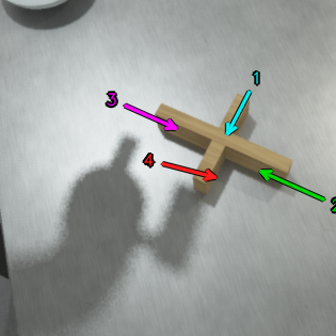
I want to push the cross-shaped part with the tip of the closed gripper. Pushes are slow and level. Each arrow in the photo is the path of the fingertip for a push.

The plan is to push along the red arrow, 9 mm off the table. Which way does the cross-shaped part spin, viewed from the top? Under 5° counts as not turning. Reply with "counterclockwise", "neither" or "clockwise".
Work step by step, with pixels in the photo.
The push goes from [163, 163] to [214, 177].
In the photo, it goes mostly right.
The center of mass is at [222, 143].
The push's line passes below the center of mass.
Pushing right, below the center of mass, turns it counterclockwise.
Answer: counterclockwise
